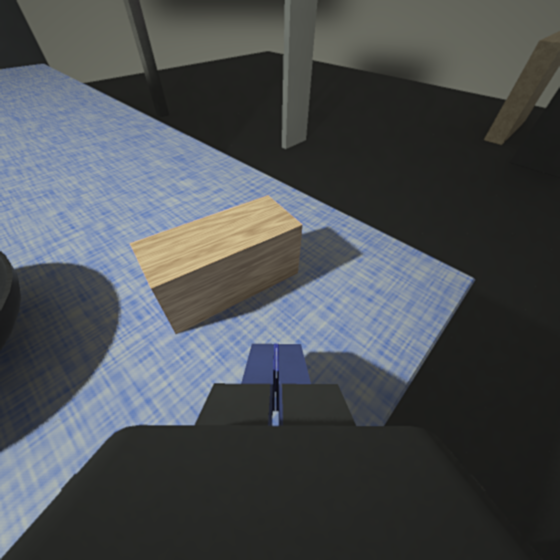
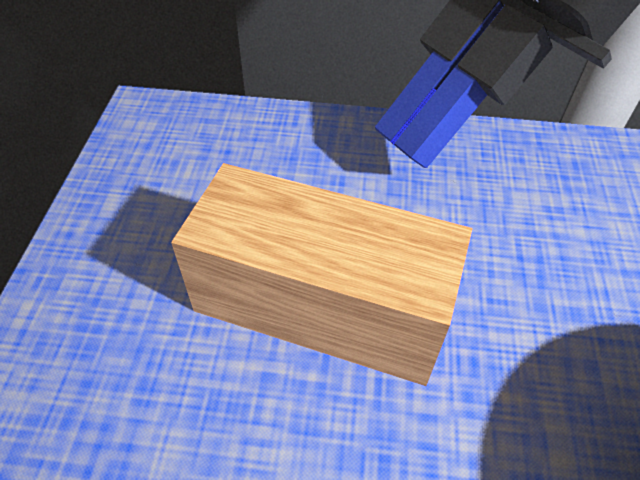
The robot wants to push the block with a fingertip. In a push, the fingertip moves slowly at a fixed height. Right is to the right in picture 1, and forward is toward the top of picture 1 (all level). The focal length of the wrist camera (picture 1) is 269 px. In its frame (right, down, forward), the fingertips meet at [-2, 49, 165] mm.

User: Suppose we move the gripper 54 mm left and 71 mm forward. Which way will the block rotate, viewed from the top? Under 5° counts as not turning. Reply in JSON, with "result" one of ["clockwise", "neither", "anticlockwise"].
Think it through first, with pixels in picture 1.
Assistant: The push goes from [276, 360] to [208, 274].
In picture 1, it goes mostly up.
The center of mass is at [225, 260].
The push's line passes left of the center of mass.
Pushing up, left of the center of mass, turns it clockwise.
Answer: {"result": "clockwise"}

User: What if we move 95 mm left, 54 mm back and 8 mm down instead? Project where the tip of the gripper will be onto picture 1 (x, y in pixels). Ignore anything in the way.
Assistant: [83, 469]

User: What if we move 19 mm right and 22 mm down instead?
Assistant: [304, 375]
